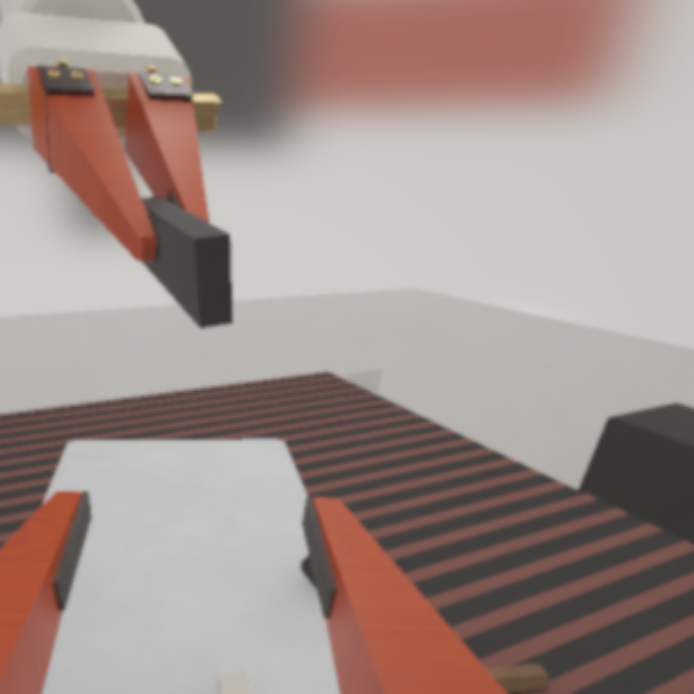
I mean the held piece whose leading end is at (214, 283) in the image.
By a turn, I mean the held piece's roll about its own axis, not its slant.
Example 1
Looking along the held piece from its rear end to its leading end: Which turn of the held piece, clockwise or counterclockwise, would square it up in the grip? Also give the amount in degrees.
counterclockwise, 6°

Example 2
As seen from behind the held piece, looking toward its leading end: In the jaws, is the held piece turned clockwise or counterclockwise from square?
clockwise

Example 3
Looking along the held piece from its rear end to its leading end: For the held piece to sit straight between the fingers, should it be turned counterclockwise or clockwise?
counterclockwise
